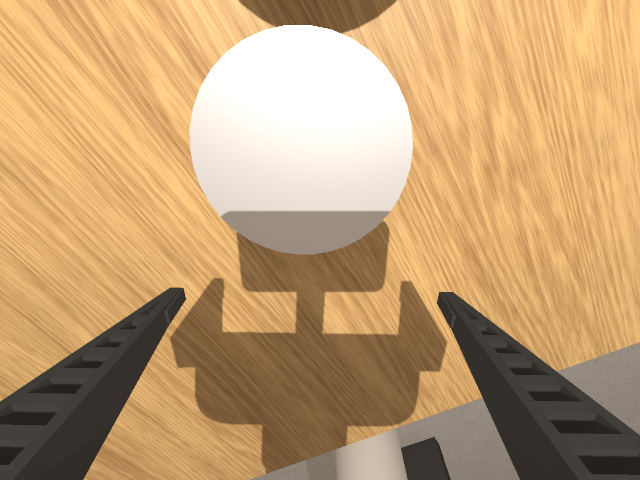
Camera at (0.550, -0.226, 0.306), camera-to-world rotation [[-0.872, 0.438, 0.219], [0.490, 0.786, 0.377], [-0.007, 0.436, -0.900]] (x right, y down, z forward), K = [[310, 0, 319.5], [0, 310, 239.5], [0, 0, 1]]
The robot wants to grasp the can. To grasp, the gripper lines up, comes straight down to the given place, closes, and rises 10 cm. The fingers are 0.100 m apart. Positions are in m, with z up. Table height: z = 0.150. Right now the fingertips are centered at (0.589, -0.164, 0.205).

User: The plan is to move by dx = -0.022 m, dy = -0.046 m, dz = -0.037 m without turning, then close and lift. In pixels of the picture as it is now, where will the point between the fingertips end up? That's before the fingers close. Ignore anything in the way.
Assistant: (304, 147)

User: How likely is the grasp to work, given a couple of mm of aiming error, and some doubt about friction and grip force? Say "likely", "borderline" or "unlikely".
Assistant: likely

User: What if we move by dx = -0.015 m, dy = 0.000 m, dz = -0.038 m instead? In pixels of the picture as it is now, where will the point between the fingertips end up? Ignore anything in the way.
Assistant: (340, 237)

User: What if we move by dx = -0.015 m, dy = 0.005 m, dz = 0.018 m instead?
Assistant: (356, 319)

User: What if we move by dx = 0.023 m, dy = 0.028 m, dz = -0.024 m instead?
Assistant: (301, 324)

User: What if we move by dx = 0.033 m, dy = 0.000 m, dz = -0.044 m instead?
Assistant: (262, 271)

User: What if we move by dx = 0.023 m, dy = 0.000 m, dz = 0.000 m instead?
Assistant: (262, 318)

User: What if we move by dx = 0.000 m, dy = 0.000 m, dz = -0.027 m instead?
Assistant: (313, 261)

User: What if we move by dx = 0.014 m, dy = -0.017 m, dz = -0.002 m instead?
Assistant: (258, 275)

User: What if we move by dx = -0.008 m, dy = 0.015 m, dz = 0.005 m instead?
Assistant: (347, 322)
